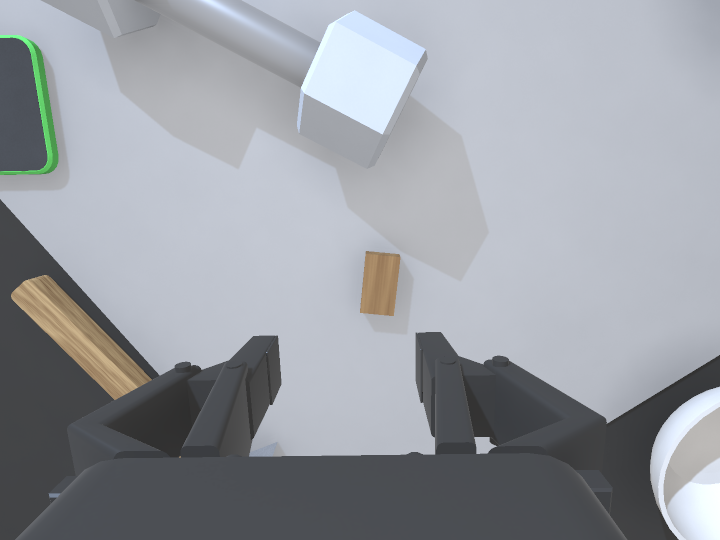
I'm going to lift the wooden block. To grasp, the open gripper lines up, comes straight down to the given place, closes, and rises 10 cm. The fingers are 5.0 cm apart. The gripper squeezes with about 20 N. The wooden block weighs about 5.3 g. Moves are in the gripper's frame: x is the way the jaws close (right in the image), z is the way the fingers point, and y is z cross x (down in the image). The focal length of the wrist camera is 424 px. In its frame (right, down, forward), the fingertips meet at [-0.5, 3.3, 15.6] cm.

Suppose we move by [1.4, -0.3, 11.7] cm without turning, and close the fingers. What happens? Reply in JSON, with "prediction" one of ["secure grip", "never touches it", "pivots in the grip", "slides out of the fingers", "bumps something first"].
{"prediction": "secure grip"}
